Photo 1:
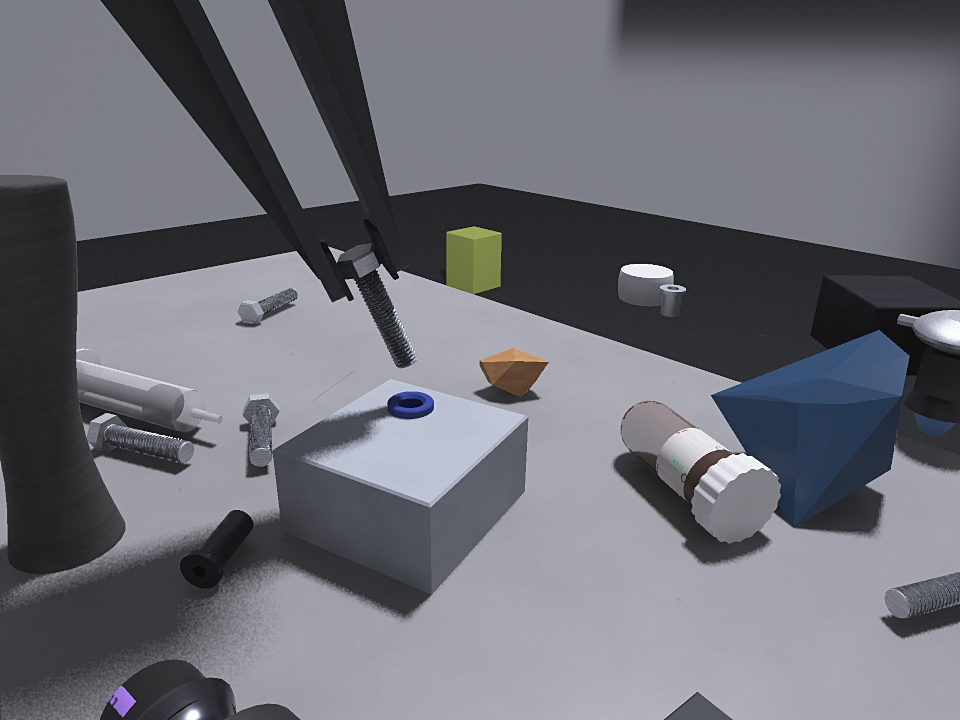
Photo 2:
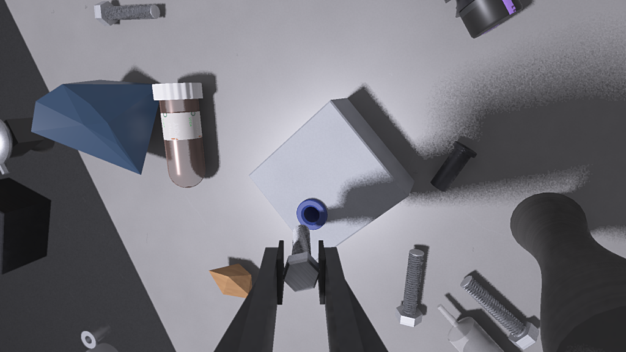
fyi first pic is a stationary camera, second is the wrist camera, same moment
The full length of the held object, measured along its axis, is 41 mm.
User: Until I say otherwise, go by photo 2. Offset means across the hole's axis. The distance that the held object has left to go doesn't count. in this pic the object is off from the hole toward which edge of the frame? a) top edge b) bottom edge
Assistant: b
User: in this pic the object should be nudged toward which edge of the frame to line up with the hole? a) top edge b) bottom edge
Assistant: a
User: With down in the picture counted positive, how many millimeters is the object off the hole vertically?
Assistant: 4.2 mm
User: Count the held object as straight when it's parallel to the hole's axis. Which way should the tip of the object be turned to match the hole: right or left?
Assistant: Right
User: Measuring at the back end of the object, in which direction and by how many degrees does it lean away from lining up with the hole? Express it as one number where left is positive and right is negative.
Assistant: -22°
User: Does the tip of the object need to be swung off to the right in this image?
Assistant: Yes.
